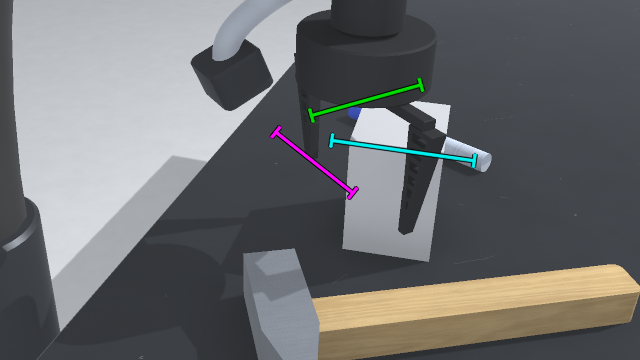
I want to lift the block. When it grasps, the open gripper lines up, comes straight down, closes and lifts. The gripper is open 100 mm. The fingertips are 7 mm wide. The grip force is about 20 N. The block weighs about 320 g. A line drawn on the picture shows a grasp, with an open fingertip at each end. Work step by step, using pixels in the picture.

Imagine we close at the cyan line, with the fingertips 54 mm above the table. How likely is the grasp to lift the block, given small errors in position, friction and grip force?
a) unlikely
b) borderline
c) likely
Open fingertips: (331, 140) and (474, 160)
Way in: clear.
The fingers overlap it by 29 mm from their tips.
Width at the pads: 58 mm
Once gripped, the pads press on it head-on.
Weight: about 320 g
Center of mass: (397, 176), 15 mm horizontally from the middle of where it's gripped
The pads can hold that.
Answer: c
